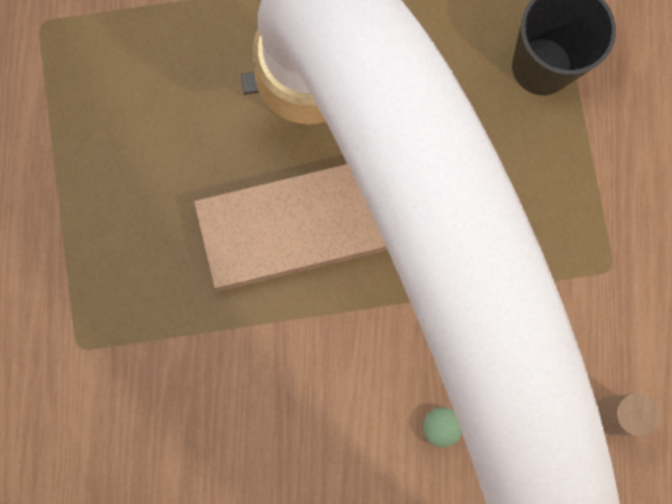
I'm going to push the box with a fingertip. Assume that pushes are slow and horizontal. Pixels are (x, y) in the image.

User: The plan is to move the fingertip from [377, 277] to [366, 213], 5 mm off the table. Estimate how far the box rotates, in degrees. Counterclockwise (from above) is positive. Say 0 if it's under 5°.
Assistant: 23
